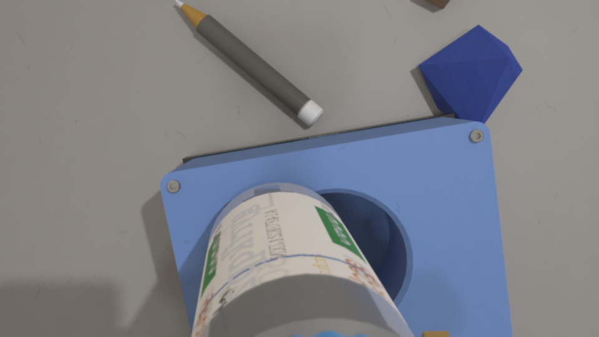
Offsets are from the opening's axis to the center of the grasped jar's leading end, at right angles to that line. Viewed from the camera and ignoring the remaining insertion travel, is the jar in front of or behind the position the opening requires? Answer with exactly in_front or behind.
in_front
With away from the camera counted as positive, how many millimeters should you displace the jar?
10 mm
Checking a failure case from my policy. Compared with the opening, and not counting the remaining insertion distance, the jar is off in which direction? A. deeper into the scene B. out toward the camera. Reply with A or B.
B
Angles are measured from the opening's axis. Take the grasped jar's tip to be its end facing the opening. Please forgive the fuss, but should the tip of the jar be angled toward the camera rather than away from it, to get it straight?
No
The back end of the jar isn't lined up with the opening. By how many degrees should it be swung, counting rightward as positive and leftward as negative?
-6°
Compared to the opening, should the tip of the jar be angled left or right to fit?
Right.
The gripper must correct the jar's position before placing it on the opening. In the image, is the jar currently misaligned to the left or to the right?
To the left
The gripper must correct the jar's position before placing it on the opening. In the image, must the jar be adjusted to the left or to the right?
To the right
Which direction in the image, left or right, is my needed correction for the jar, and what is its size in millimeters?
Right, 22 mm
